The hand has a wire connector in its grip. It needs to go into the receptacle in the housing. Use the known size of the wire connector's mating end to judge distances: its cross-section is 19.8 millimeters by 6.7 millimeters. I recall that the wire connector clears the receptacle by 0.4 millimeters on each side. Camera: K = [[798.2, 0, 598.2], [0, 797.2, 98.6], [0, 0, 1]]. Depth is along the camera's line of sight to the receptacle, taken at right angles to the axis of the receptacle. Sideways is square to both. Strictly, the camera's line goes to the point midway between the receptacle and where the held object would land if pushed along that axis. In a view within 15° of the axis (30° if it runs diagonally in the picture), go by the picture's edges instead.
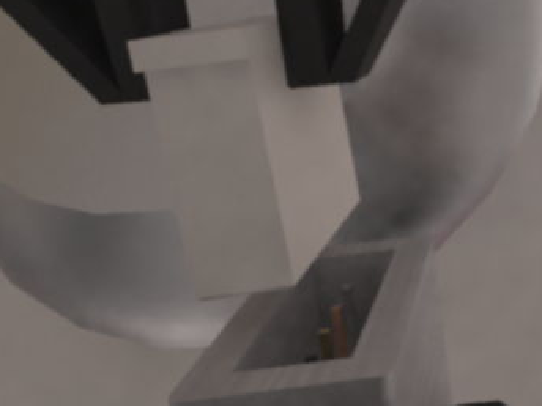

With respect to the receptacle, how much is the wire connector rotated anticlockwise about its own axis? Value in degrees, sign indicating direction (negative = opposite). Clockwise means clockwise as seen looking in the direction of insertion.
-3

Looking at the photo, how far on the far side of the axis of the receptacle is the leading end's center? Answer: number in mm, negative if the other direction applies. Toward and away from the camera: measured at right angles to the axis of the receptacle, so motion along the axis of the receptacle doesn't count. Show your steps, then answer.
Leading end at (291, 245), receptacle at (328, 300)
Gap along the axis ≈ 3.3 mm
Pushed straight in, it lands at (297, 283)
Its miss has a component of 23.1 px further from the camera
Scale that way ≈ 4.39 px/mm
Offset = 23.1 / 4.39 = 5.3 mm
Final answer: 5.3

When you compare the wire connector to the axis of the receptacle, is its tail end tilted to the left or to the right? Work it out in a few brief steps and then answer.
Leading end at (291, 245)
10 mm back along its center line: (266, 125)
If it were straight, that would be at (272, 124)
The difference has a component of 6.0 px to the left
At about 13.75 px/mm, that's 6.0 / 13.75 = 0.4 mm
Its tail end leans asin(0.4 / 10) = 2° that way, so its leading end points to the right
Final answer: left
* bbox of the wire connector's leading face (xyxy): [196, 203, 360, 303]
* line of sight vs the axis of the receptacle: 69°
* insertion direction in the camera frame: [0.08, 0.98, 0.16]
